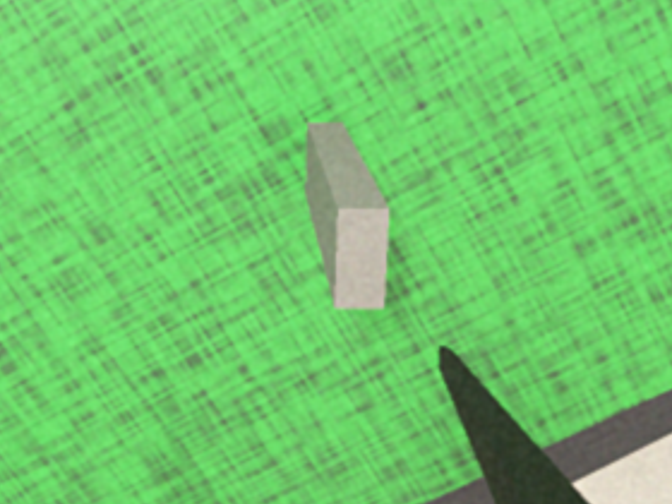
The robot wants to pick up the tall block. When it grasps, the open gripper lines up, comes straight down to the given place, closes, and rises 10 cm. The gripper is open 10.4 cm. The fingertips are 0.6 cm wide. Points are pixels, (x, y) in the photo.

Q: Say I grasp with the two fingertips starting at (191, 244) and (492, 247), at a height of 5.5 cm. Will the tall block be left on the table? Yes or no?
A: No
